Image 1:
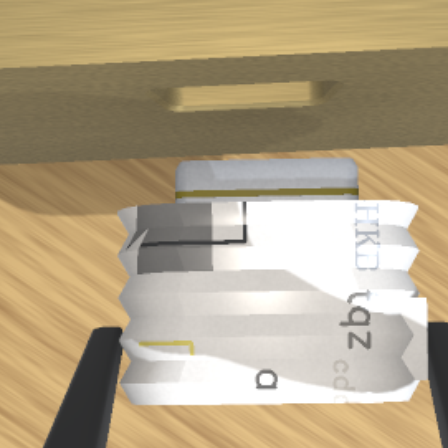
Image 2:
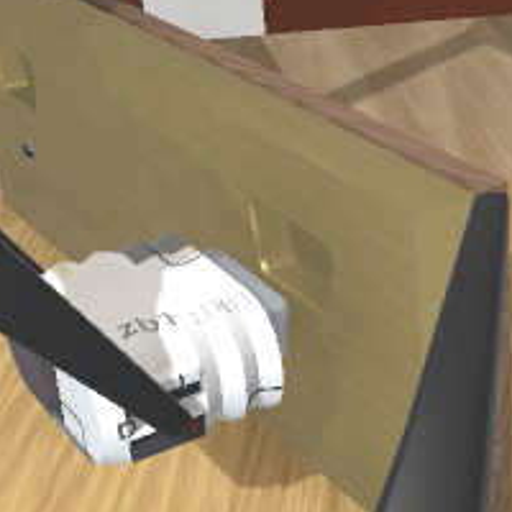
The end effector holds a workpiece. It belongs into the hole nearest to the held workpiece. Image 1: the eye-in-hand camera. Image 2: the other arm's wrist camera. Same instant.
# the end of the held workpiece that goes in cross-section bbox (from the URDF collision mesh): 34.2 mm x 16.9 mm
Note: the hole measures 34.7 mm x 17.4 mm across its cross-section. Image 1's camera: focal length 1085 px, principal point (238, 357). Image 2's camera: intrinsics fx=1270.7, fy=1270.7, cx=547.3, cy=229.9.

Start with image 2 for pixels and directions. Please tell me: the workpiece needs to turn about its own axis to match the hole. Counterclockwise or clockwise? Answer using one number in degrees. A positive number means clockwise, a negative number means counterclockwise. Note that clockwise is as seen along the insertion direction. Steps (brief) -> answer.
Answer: Across its leading end, its midline runs from (249, 272) to (256, 336)
Matched to the hole, that would run from (249, 272) to (256, 336)
So it's rolled about 0°
Answer: 0

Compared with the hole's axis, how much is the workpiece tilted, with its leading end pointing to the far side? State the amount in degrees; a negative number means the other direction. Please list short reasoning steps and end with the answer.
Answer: If it were straight, the workpiece would be seen about 67° from end-on
It's seen about 68° from end-on
Its back end leans 68 - 67 = 1° to the far side, so its leading end points to the near side
Answer: -1

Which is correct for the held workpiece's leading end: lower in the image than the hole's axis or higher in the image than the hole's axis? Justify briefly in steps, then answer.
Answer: Leading end at (253, 304), hole at (290, 257)
Gap along the axis ≈ 12.2 mm
Pushed straight in, it lands at (301, 287)
Its miss has a component of 31.5 px toward the bottom of the picture
Scale that way ≈ 4.41 px/mm
Offset = 31.5 / 4.41 = 7.1 mm
Answer: Lower
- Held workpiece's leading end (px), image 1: (266, 167)
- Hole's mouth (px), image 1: (245, 97)
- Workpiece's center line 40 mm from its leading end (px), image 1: (269, 373)
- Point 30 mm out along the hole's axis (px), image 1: (251, 256)
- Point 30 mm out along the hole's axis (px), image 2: (167, 299)
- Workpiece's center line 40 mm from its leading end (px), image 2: (74, 363)
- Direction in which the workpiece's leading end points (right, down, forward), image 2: [0.77, -0.26, 0.58]
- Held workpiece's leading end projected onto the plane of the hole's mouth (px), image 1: (264, 104)
